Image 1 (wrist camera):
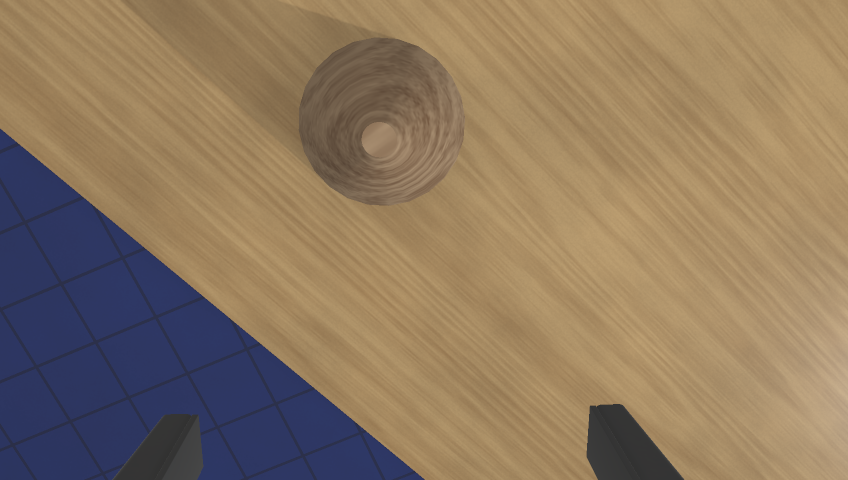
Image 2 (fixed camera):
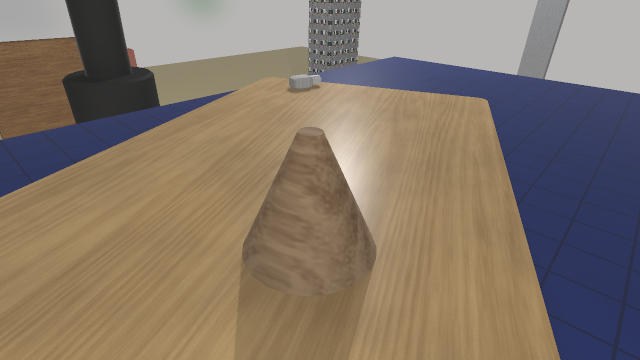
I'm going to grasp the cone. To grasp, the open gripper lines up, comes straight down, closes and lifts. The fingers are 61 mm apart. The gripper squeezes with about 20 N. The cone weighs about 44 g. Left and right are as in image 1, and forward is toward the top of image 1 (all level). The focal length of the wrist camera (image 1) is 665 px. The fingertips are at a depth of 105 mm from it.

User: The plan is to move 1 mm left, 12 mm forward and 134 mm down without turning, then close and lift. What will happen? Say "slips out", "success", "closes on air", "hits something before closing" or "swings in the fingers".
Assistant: closes on air

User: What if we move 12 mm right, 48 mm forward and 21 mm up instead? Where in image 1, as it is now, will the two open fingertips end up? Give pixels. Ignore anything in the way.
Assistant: (221, 149) and (771, 146)

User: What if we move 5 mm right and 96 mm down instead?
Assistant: (309, 264) and (514, 262)

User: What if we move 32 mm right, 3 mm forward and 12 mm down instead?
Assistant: (402, 383) and (744, 376)
